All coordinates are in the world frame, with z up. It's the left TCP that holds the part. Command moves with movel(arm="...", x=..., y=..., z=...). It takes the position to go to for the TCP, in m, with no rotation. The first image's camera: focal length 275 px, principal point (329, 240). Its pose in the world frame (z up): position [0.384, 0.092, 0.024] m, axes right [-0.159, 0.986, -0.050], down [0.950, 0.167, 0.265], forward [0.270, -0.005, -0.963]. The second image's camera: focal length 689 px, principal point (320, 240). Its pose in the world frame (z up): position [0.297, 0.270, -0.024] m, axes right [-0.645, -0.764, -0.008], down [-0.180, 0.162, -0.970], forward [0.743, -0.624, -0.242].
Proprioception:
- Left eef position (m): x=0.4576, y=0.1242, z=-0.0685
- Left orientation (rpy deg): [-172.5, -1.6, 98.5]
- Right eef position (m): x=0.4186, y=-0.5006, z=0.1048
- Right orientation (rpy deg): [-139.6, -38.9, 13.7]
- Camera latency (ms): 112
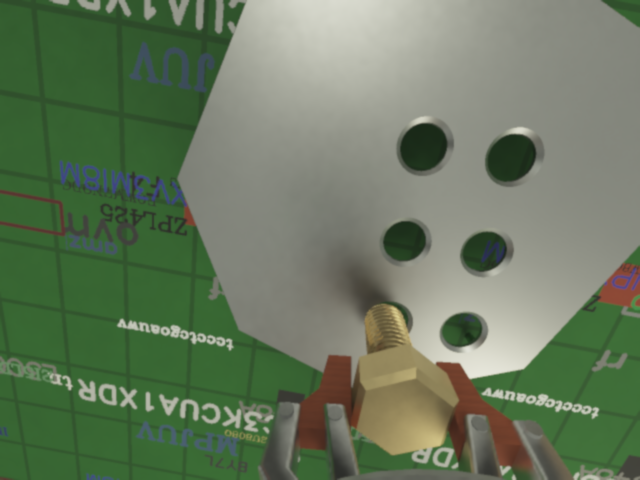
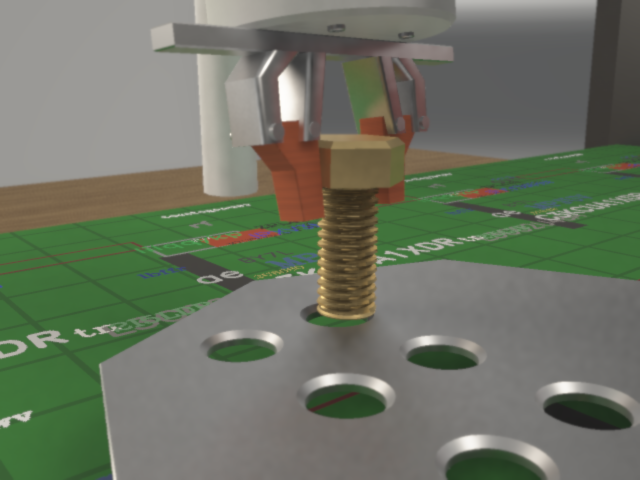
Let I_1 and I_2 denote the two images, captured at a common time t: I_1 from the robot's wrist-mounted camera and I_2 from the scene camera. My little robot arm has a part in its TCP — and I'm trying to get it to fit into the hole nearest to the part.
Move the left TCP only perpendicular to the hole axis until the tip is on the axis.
movel(arm="left", x=0.4586, y=0.1274, z=-0.0685)
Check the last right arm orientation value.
[-139.6, -38.9, 13.7]
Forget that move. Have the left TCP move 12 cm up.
movel(arm="left", x=0.4576, y=0.1242, z=0.0515)
